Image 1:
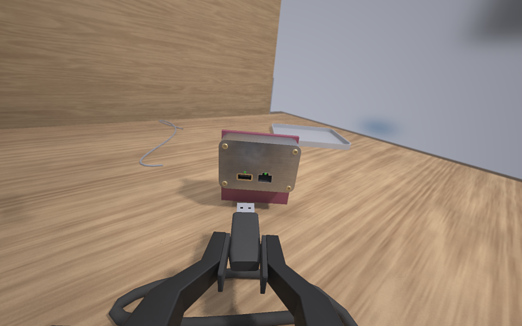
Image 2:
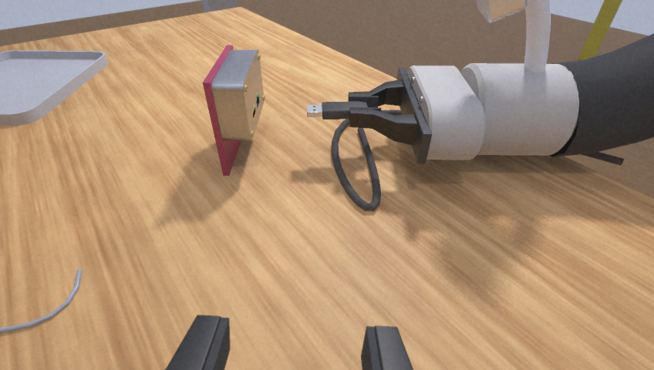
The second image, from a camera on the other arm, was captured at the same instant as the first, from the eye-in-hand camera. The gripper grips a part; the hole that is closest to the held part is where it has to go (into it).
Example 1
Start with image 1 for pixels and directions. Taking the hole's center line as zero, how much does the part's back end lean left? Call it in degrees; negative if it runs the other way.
-3
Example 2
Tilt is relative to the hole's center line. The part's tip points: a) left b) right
a
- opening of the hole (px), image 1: [244, 177]
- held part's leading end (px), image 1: [245, 205]
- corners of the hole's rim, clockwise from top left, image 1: [237, 174], [251, 175], [251, 179], [237, 178]
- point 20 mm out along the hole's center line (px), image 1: [242, 189]
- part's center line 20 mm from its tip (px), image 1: [245, 225]
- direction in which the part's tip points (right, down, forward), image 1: [-0.07, -0.43, 0.90]
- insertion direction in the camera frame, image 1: [-0.01, -0.42, 0.91]
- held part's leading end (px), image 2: [306, 111]
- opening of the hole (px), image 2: [254, 112]
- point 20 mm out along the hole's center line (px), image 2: [280, 112]
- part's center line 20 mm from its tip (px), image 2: [332, 110]
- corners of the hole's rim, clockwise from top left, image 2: [255, 106], [255, 111], [253, 119], [252, 113]
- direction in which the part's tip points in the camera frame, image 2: [-1.00, 0.03, -0.04]
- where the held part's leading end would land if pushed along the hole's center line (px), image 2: [254, 110]
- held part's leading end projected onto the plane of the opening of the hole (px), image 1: [248, 177]
